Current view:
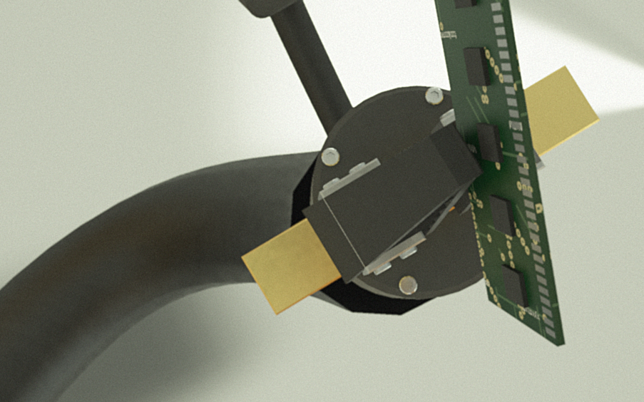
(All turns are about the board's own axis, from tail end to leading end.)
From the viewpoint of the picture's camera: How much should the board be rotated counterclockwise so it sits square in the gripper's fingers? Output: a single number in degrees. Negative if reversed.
17
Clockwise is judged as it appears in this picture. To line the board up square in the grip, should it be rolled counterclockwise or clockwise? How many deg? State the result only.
counterclockwise, 17°
